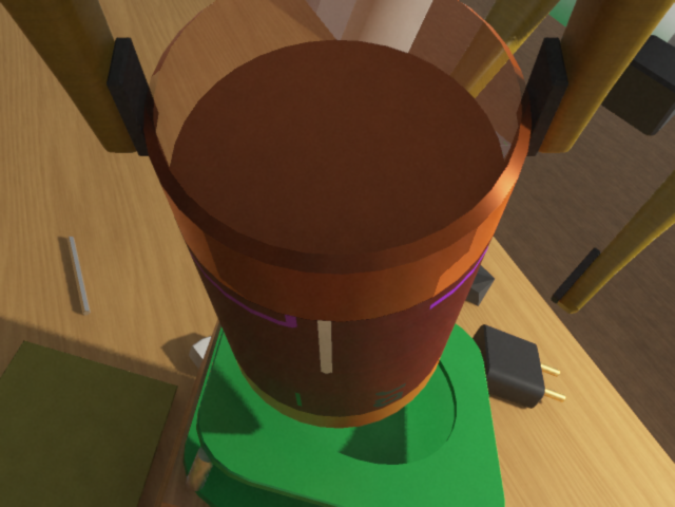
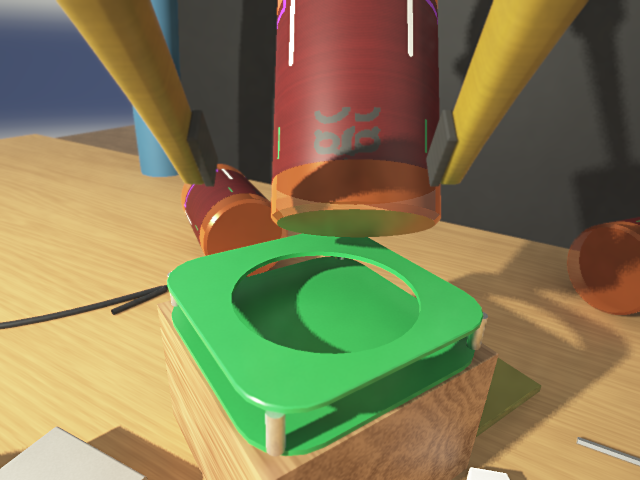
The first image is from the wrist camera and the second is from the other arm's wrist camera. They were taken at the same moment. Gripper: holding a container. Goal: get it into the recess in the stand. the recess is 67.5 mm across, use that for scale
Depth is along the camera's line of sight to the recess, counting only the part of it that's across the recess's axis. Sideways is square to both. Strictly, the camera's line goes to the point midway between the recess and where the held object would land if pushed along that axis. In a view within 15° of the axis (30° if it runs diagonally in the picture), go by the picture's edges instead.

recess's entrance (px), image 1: [361, 371]
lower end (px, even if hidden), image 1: [337, 322]
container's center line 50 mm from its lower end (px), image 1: [337, 241]
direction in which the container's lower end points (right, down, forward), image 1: [0.00, 0.46, 0.89]
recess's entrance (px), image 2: [326, 292]
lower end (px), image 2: [354, 225]
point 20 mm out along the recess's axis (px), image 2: [328, 242]
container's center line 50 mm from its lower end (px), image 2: [355, 97]
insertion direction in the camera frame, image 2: [-0.04, 0.90, 0.44]
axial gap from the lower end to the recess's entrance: 21.0 mm
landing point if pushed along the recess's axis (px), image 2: [350, 275]
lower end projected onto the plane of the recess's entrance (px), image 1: [313, 369]

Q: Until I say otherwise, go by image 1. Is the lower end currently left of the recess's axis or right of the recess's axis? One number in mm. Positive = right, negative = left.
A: -13.4

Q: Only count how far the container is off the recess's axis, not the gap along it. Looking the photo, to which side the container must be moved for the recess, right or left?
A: Right

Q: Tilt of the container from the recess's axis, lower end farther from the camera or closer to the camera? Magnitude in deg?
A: farther, 32°

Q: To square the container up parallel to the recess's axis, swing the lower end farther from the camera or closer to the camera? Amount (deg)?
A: closer, 32°

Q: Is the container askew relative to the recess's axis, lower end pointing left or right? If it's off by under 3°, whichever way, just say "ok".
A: right

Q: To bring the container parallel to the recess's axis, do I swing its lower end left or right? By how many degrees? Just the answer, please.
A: left, 8°

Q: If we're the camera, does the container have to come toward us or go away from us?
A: away from us
